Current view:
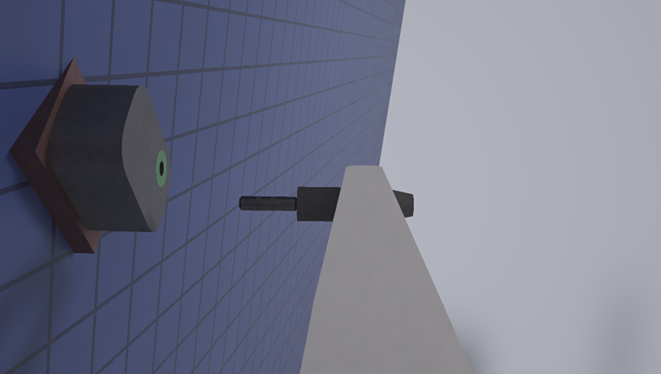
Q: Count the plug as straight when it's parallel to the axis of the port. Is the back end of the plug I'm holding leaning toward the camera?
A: No.
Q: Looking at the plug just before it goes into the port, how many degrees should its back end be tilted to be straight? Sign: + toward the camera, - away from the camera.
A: +2°
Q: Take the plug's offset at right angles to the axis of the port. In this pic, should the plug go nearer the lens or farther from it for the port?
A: Farther
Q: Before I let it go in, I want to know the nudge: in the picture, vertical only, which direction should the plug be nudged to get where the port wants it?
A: Up
